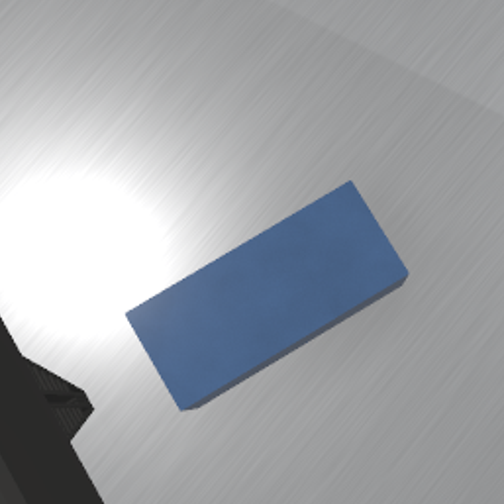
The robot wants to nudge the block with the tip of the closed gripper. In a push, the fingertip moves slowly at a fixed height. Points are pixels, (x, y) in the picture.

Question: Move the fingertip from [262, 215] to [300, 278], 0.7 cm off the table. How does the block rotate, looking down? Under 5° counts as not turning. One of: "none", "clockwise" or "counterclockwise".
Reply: clockwise
